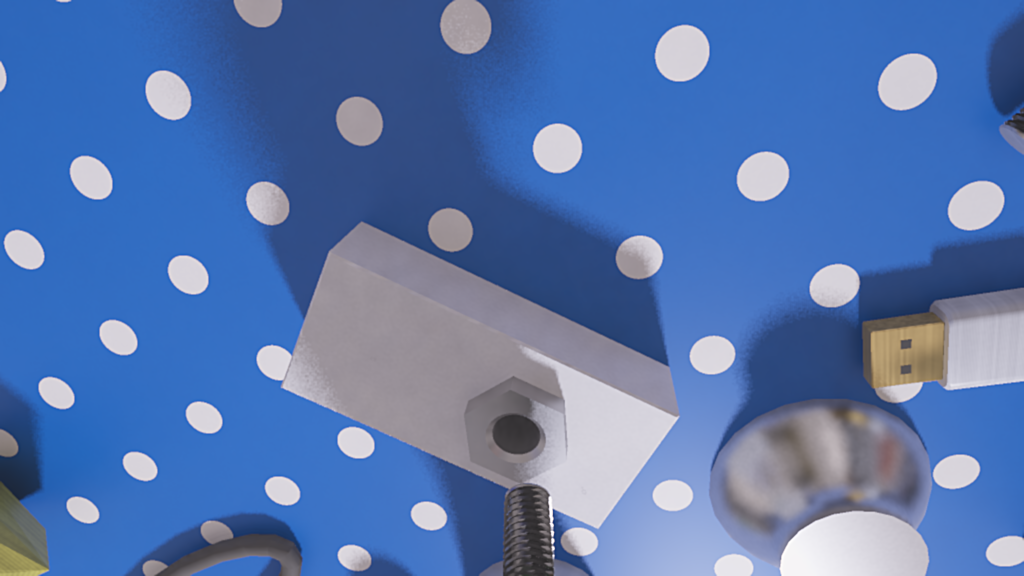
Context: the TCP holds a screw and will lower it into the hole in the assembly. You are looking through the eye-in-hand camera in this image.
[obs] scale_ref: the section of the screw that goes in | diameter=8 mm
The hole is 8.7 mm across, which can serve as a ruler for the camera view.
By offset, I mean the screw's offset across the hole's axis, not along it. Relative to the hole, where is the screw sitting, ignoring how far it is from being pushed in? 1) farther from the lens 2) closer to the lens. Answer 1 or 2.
1
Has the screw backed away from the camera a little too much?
Yes
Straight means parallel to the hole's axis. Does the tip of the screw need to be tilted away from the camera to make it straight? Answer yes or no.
yes
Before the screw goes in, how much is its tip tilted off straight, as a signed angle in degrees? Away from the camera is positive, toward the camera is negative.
-9.1°
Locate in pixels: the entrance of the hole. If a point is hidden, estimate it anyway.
(515, 438)
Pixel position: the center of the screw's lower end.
(527, 497)
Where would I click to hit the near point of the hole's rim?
(518, 418)
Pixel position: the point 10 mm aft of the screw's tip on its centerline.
(528, 549)
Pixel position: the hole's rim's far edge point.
(512, 457)
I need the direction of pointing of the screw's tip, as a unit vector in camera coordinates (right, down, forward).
[0.01, -0.56, 0.83]
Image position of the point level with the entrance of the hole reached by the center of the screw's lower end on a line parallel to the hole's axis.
(532, 464)
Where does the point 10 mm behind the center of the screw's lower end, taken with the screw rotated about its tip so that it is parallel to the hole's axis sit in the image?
(521, 542)
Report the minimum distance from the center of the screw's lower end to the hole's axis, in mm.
6.2 mm
